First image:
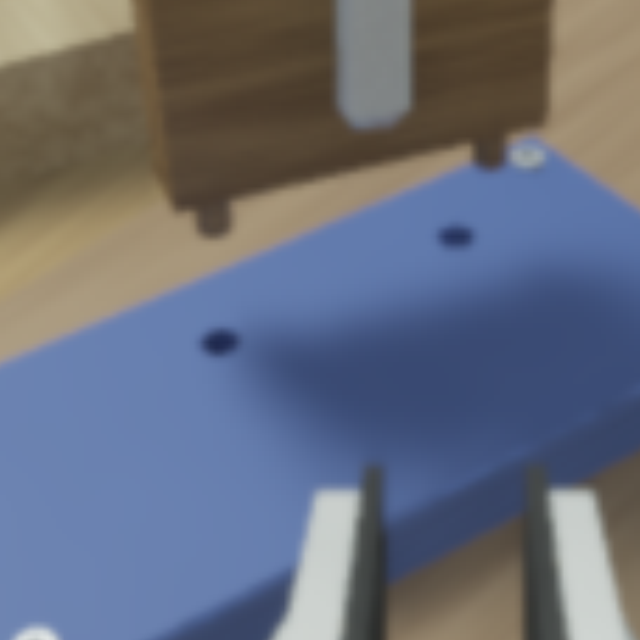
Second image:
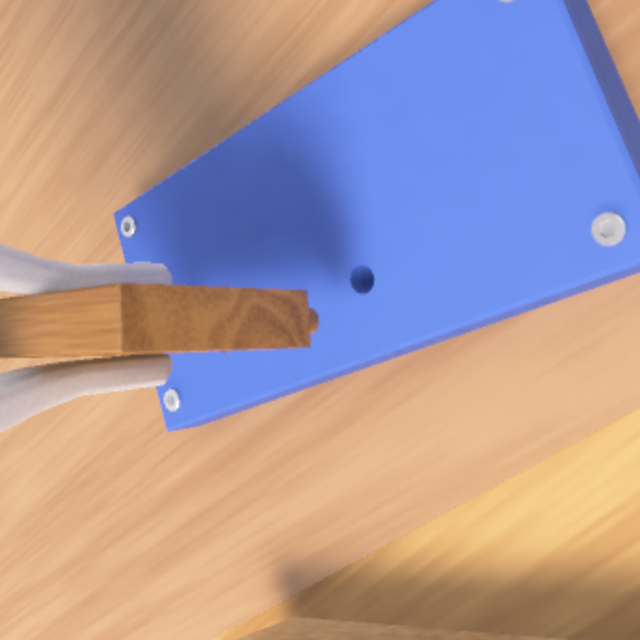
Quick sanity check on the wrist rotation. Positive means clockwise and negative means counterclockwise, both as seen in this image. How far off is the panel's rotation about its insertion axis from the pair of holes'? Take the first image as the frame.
15°
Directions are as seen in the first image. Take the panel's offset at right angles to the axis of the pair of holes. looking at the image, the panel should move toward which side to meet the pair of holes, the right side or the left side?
the left side
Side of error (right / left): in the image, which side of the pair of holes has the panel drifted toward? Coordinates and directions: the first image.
Right
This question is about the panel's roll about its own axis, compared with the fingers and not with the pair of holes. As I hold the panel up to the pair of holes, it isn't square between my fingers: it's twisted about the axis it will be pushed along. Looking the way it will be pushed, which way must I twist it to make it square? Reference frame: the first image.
Clockwise
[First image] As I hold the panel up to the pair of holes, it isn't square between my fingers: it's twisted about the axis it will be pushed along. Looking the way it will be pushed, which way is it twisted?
Counterclockwise
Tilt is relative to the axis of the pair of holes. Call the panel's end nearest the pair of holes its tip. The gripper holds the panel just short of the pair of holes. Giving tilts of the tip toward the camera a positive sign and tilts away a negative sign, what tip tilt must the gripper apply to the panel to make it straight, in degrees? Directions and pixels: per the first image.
+3°
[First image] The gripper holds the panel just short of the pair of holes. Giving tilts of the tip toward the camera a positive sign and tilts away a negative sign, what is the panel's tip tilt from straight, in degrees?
-3°
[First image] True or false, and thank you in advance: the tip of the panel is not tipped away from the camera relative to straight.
False
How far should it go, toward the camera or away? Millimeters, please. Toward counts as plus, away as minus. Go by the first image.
+2.6 mm
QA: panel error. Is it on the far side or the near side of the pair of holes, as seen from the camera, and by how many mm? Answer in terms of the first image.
Far side, 2.6 mm
